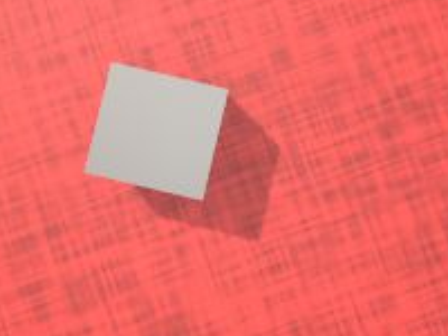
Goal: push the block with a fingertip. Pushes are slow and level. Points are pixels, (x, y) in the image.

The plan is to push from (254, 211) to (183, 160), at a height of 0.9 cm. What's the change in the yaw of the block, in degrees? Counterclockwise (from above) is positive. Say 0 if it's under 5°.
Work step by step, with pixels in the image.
In the image, it goes mostly left.
The center of mass is at (164, 128). Projected to the push's height, it's at (168, 127).
The push's line passes below the center of mass.
Pushing left, below the center of mass, turns it clockwise.
Answer: -8
